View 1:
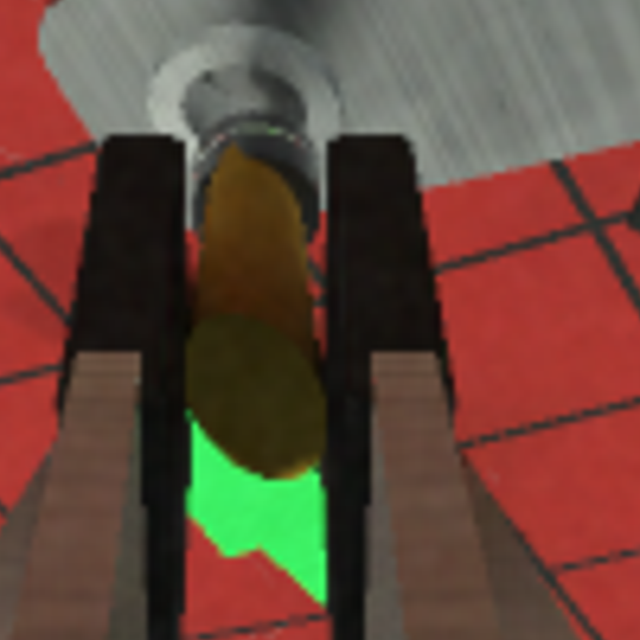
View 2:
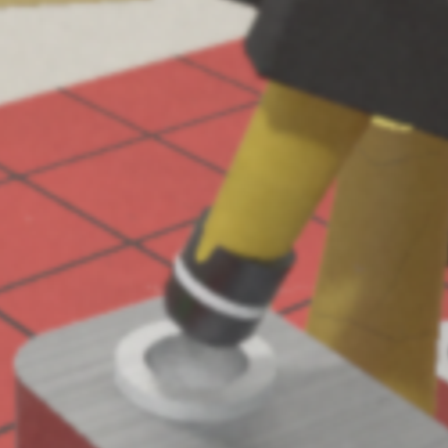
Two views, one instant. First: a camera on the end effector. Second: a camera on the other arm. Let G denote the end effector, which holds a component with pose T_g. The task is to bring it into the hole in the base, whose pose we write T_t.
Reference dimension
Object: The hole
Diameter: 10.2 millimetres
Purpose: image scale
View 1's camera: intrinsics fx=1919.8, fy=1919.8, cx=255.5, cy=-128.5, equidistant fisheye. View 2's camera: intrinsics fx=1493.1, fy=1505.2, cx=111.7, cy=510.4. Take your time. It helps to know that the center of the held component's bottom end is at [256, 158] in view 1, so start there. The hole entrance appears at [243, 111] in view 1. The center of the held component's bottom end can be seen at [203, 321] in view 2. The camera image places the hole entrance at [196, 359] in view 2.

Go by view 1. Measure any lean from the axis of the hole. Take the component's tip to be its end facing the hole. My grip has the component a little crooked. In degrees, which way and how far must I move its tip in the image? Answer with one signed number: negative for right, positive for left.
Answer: -4°
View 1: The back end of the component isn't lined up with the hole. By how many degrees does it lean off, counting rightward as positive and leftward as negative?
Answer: +4°
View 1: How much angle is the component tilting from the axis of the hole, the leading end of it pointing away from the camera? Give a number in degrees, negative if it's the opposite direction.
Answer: 21
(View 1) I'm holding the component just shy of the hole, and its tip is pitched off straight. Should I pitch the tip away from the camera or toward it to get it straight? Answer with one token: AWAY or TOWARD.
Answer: TOWARD
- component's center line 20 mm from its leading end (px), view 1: [256, 283]
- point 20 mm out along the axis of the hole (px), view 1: [211, 302]
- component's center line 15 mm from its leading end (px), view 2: [277, 183]
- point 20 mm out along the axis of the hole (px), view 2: [211, 161]
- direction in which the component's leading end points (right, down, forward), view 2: [-0.39, 0.71, 0.58]
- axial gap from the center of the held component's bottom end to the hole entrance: 5.0 mm
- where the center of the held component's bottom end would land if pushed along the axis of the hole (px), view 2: [199, 368]
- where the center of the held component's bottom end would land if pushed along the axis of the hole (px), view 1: [262, 113]
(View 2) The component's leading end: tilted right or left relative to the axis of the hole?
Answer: left
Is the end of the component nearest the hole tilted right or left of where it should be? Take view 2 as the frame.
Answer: left
